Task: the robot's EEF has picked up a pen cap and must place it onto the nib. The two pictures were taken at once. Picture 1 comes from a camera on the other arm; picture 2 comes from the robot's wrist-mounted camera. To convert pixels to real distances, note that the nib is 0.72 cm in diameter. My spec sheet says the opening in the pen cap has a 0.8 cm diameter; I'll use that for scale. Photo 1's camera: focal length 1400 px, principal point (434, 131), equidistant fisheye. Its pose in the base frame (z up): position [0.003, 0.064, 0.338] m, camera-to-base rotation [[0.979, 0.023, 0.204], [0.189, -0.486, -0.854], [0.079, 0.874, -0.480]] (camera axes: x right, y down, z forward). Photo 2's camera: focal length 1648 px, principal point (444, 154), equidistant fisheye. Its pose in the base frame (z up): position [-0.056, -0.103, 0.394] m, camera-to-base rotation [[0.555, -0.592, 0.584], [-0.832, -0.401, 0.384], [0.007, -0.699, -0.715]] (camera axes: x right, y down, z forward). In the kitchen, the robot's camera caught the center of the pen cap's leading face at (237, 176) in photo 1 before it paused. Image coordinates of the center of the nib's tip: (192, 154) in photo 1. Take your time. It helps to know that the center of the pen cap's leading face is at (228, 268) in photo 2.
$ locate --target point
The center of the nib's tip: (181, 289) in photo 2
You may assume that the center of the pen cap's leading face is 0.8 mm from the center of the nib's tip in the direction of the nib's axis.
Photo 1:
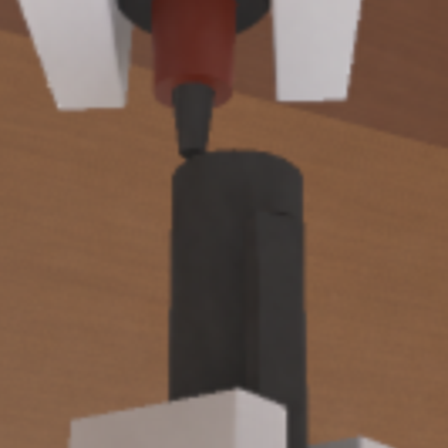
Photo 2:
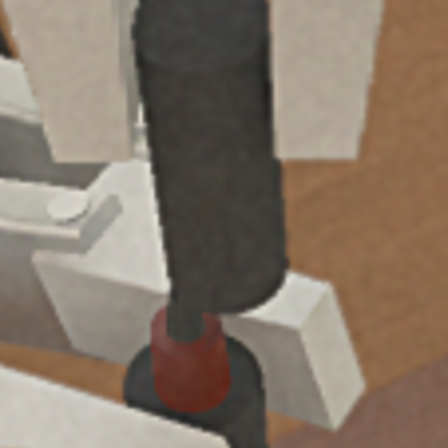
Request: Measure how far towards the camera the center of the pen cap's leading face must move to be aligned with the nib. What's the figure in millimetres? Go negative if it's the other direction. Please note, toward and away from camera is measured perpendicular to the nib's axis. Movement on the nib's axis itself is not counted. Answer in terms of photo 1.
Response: 2.5
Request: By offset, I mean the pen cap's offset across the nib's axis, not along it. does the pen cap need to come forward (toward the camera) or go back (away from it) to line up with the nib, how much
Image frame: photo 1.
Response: forward, 2.5 mm
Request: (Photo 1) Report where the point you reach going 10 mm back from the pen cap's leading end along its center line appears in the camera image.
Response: (237, 292)
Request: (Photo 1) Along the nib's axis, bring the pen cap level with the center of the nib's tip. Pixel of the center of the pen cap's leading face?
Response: (237, 167)
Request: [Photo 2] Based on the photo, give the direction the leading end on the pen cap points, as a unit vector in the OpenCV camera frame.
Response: [-0.03, 0.67, 0.74]
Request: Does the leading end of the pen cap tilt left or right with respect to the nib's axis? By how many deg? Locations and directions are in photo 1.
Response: 1° right
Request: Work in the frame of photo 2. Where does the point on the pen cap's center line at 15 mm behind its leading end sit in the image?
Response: (215, 152)
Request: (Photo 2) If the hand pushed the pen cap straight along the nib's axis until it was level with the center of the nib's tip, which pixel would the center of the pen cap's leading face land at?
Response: (228, 274)
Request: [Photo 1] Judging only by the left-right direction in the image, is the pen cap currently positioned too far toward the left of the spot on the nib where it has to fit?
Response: No
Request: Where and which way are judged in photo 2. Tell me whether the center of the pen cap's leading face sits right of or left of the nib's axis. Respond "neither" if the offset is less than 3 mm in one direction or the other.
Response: Right
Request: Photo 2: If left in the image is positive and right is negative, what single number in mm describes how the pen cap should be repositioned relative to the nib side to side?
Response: +4.2 mm
